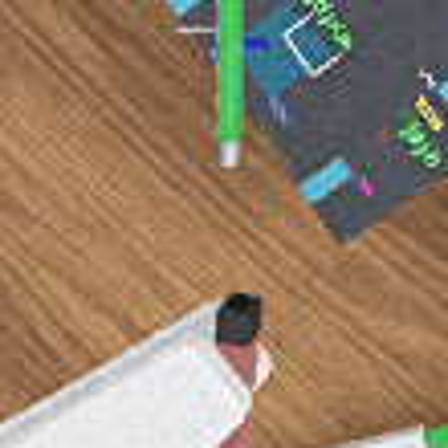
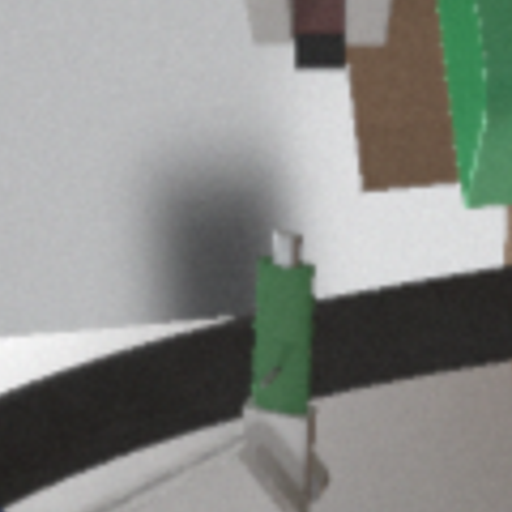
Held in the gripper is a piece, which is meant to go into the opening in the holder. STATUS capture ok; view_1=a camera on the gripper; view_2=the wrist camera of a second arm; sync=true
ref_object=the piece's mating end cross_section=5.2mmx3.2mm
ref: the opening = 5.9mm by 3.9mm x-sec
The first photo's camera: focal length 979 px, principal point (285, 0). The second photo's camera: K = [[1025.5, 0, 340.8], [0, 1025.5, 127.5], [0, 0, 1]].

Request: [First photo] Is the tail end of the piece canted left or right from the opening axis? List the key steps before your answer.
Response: Leading end at (229, 162)
20 mm back along its center line: (229, 55)
If it were straight, that would be at (238, 54)
The difference has a component of 8.6 px left
At about 5.61 px/mm, that's 8.6 / 5.61 = 1.5 mm
Its tail end leans asin(1.5 / 20) = 4° that way, so its leading end points right
Answer: Left
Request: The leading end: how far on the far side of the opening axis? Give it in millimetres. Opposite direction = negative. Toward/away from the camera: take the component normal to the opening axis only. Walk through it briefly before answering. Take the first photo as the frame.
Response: The first photo: leading end at (229, 162), opening at (240, 302)
The second photo: leading end at (287, 233), opening at (320, 67)
Let g be the gap along the axis, d the offset away from the first photo's camera, and s the offset to the right in the first photo
s ≈ -4.5 mm
In the first photo it looks 24.1 mm out along the axis: 0.9 g + 0.45 d + 0.01 s = 24.1
In the second photo it looks -5.9 mm across the axis (right is positive): 0.96 d + 0.29 s = -5.9
Solving: g = 29.2 mm, d = -4.8 mm
Answer: -4.8
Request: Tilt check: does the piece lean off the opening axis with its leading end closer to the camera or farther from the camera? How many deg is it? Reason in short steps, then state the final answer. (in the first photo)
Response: If it were straight, the piece would be seen about 71° from end-on
It's seen about 69° from end-on
Its tail end leans 71 - 69 = 2° closer to the camera, so its leading end points farther from the camera
Answer: 2° farther
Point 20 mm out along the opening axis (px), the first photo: (249, 203)
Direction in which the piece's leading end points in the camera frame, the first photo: [-0.01, 0.98, 0.19]
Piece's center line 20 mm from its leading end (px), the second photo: (283, 339)
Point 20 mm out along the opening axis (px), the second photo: (321, 177)
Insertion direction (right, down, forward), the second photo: [0.00, -0.96, -0.28]
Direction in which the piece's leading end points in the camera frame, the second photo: [0.05, -0.97, -0.22]
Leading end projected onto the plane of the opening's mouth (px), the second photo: (285, 71)
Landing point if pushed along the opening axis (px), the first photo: (216, 312)
